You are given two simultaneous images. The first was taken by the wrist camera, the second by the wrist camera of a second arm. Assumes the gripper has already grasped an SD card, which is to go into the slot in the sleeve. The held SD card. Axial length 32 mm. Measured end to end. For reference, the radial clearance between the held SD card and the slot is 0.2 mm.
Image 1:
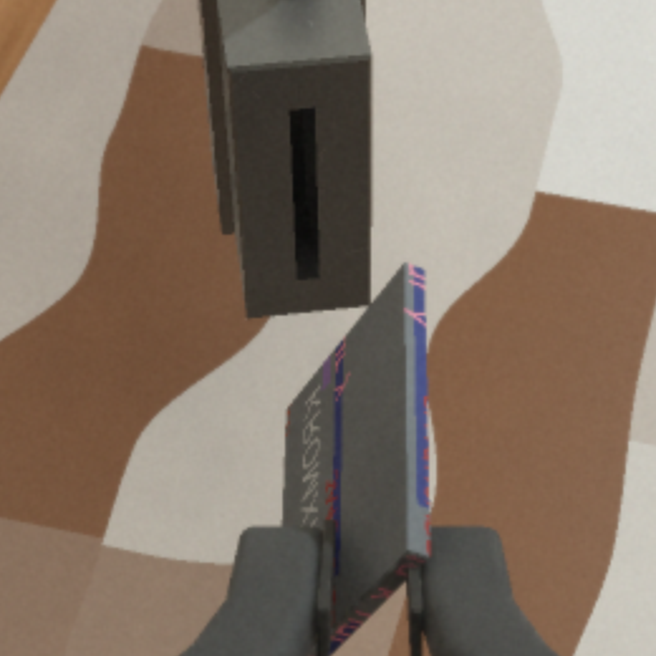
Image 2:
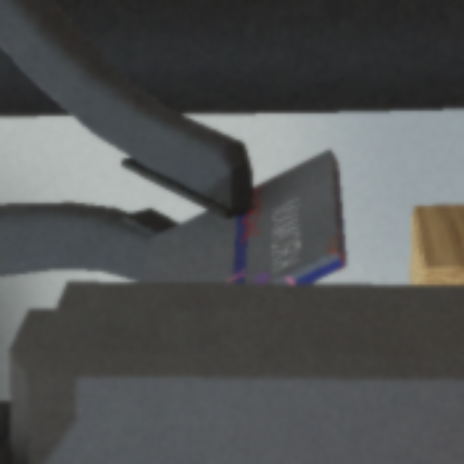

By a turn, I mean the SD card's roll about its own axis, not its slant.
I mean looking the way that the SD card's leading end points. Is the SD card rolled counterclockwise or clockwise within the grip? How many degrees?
clockwise, 28°
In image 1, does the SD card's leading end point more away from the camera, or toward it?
away
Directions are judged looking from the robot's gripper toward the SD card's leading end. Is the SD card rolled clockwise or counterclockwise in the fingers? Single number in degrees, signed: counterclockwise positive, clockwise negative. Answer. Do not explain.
-28
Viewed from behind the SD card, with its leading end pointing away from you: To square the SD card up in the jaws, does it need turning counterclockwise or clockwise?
counterclockwise
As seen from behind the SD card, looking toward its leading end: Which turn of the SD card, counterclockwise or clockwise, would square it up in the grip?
counterclockwise
